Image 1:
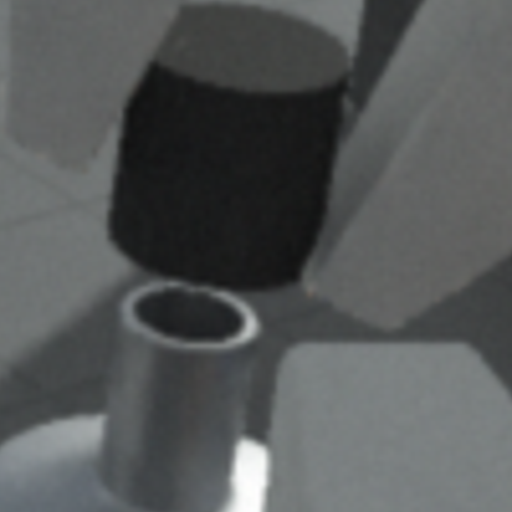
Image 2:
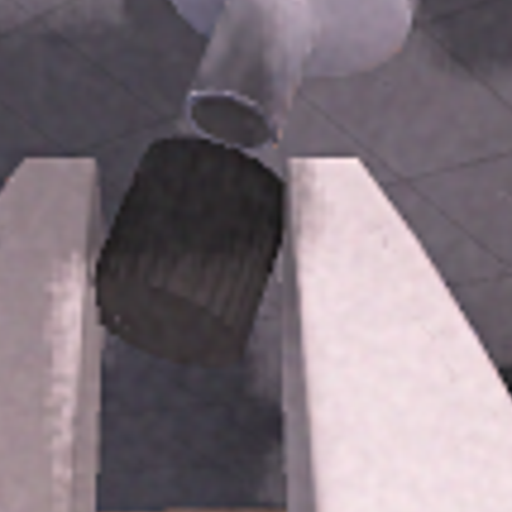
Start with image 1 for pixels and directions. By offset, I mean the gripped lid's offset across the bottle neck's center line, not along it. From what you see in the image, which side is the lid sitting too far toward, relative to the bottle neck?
The right
